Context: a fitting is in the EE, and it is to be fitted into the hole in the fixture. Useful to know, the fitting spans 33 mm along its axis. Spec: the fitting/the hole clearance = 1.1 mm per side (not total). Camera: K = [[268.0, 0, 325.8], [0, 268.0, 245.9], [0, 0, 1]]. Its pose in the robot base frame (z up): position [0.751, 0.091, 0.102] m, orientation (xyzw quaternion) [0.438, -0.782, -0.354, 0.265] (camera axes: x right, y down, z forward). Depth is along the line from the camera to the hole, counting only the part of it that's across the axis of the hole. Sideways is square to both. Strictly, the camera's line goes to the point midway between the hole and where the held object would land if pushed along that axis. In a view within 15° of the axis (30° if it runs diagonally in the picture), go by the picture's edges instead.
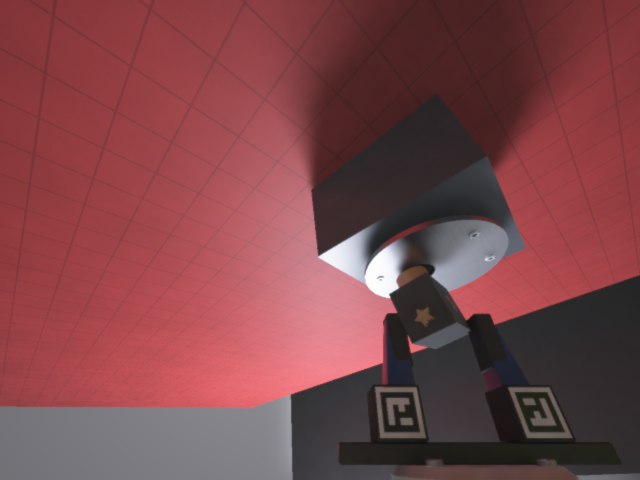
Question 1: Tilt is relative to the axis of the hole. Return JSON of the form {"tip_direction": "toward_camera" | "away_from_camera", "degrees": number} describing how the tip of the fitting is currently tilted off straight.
{"tip_direction": "toward_camera", "degrees": 4}

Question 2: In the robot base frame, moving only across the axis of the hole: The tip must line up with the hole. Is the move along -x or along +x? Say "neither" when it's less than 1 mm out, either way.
-x

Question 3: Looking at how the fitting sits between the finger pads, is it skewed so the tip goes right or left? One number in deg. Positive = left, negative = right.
16

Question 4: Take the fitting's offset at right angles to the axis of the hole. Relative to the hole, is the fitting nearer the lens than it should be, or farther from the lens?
Nearer

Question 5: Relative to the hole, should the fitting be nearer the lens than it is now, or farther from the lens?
Farther

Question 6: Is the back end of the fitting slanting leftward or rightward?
It slants rightward.

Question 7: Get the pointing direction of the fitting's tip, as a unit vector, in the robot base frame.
[0.08, 0.15, -0.99]

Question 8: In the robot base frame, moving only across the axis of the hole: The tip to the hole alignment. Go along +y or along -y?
-y

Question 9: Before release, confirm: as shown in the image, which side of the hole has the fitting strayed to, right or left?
Left
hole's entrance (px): (417,273)
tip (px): (410,275)
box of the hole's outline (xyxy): [399, 263, 435, 282]
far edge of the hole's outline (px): (419,281)
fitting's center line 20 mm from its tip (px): (429,310)
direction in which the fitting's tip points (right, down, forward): [-0.27, -0.76, 0.59]
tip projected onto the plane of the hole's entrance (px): (409,272)
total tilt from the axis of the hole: 10°
